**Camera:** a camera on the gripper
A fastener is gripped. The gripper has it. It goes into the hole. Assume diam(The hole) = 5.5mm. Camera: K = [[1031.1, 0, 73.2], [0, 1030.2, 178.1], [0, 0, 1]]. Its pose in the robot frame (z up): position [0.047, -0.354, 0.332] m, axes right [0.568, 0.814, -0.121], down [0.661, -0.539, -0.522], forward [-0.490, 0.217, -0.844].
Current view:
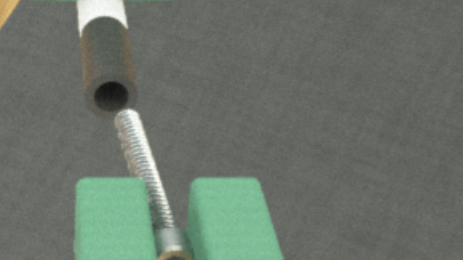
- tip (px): (126, 119)
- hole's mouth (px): (111, 96)
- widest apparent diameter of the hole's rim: 35 px
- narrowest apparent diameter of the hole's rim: 30 px
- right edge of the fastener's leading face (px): (139, 116)
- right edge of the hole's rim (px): (128, 94)
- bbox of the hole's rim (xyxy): [93, 81, 128, 111]
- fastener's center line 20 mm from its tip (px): (154, 206)
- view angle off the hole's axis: 30 degrees
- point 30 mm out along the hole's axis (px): (124, 210)
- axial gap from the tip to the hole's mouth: 4 mm
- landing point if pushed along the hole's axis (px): (124, 104)
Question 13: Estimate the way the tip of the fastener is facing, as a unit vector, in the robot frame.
[-0.88, 0.39, -0.27]
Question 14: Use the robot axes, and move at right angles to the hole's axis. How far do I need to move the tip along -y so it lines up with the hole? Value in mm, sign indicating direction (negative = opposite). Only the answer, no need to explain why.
1
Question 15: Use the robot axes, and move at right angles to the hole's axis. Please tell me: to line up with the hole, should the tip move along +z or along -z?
+z
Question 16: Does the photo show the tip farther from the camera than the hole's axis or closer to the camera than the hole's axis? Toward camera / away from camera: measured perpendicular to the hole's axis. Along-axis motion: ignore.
farther
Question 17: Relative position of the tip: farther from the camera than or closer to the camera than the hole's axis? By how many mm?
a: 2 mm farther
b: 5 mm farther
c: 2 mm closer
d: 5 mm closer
a
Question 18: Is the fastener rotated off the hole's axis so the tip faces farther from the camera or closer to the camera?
closer
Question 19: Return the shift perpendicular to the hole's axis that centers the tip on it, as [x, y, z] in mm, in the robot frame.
[-1.5, -1.4, 1.6]
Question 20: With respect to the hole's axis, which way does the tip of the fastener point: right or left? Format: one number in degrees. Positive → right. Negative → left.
-6
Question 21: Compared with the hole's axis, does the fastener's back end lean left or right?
right
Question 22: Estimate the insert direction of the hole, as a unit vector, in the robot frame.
[-0.80, 0.46, -0.39]
